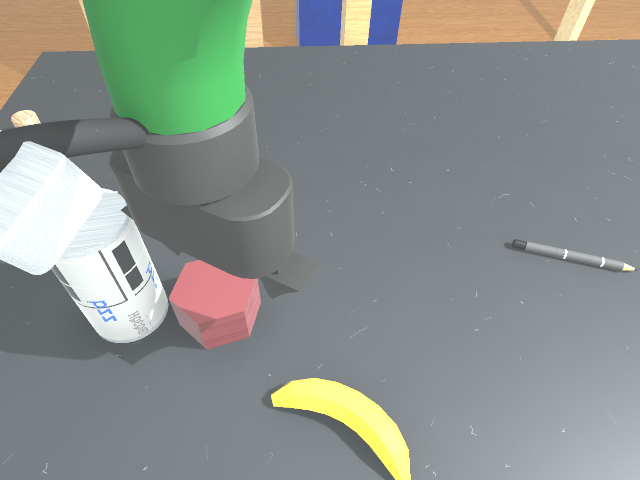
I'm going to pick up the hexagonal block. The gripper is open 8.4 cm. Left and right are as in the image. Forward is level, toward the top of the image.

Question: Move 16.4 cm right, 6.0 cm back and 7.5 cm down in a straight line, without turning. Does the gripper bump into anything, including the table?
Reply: No
